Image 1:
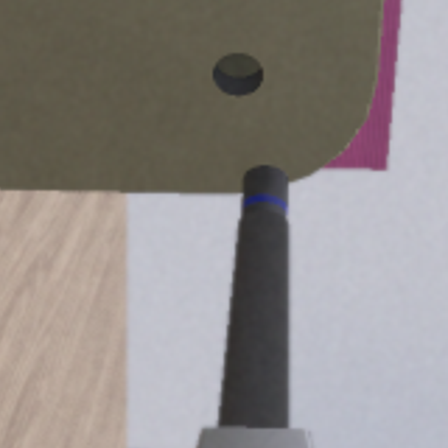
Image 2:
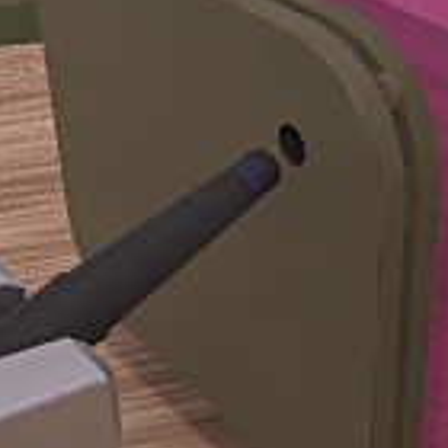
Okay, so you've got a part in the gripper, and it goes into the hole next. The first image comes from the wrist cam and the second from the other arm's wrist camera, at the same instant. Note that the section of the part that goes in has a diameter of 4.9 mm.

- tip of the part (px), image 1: (265, 178)
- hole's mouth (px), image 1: (238, 74)
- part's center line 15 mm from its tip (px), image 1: (259, 300)
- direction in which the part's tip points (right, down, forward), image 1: [0.04, -0.83, 0.55]
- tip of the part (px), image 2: (264, 167)
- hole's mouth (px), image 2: (291, 145)
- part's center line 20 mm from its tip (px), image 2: (151, 253)
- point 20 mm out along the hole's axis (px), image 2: (154, 198)
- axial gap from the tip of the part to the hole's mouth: 9.3 mm
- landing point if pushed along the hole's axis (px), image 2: (327, 143)
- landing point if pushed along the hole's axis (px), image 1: (266, 127)

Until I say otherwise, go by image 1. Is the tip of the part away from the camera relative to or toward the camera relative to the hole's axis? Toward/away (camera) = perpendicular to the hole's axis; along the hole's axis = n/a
away

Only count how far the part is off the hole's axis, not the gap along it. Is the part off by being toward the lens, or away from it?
Away from the lens, 6.8 mm.

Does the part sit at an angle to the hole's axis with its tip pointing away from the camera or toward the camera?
toward

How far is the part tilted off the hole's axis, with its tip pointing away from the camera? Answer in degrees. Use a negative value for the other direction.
-18
